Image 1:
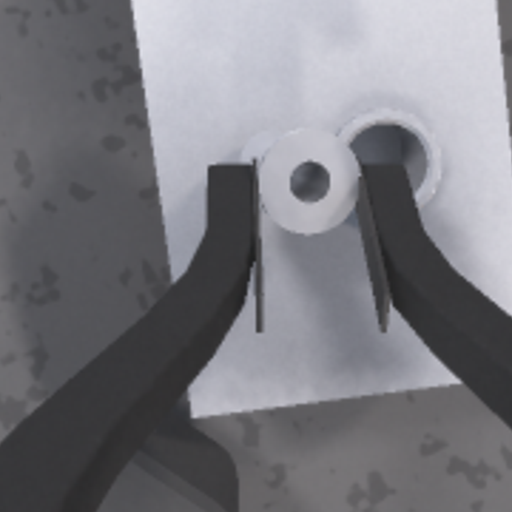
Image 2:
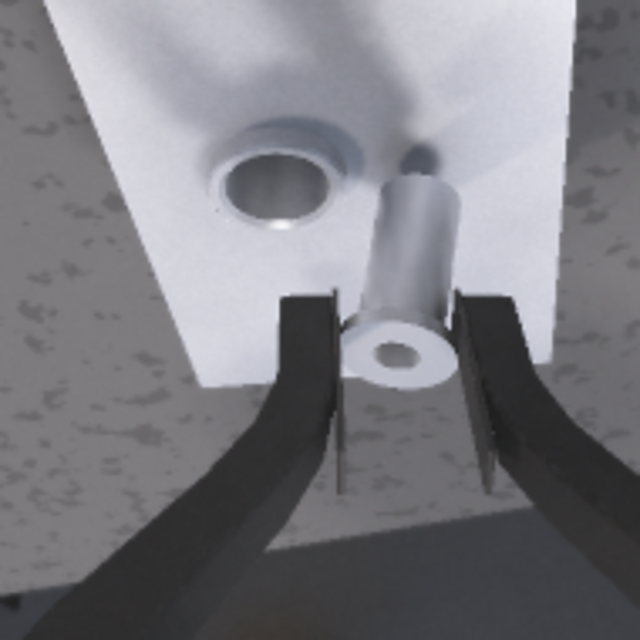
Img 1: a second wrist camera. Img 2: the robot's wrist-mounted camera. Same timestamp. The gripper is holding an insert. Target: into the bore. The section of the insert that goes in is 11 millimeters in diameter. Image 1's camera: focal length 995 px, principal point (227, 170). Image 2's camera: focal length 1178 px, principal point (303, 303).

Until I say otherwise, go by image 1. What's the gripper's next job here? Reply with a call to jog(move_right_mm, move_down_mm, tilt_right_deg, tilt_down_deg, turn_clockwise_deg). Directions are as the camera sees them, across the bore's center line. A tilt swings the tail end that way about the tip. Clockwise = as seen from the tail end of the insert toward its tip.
jog(18.9, 0.5, -10, 0, 0)
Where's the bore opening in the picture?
(386, 165)
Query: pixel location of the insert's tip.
(272, 162)
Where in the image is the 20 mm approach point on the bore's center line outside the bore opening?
(407, 180)
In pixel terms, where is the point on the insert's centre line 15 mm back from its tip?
(294, 174)
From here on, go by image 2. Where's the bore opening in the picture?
(277, 193)
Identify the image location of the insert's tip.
(419, 201)
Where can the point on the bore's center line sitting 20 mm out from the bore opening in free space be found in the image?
(275, 318)
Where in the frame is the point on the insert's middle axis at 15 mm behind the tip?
(405, 292)
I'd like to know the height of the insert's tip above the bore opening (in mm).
1.1 mm
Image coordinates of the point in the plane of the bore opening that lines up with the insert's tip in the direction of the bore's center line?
(419, 195)
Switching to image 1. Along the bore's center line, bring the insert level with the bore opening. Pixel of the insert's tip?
(272, 162)
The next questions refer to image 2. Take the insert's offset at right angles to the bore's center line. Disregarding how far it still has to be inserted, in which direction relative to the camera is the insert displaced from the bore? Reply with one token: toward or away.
away
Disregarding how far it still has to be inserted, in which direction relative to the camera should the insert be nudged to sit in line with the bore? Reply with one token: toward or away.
toward
